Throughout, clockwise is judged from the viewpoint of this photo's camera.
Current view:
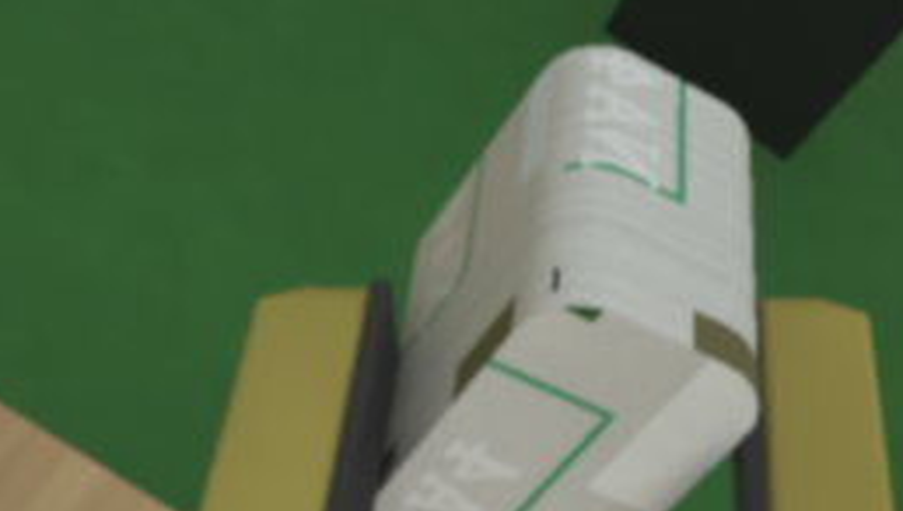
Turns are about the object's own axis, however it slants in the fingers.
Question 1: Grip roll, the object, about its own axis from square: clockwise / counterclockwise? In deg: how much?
clockwise, 31°
